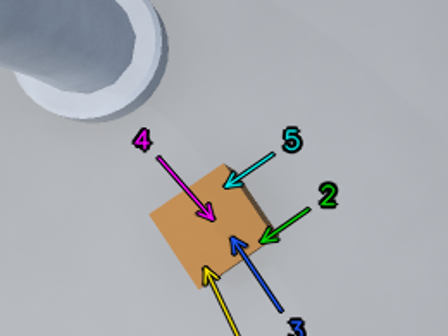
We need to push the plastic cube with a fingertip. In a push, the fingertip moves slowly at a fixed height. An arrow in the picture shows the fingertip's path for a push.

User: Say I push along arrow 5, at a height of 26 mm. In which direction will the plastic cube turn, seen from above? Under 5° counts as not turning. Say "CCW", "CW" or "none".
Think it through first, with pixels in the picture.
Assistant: The push goes from (272, 154) to (226, 186).
In the picture, it goes mostly left.
The center of mass is at (218, 225).
The push's line passes above the center of mass.
Pushing left, above the center of mass, turns it counterclockwise.
Answer: CCW
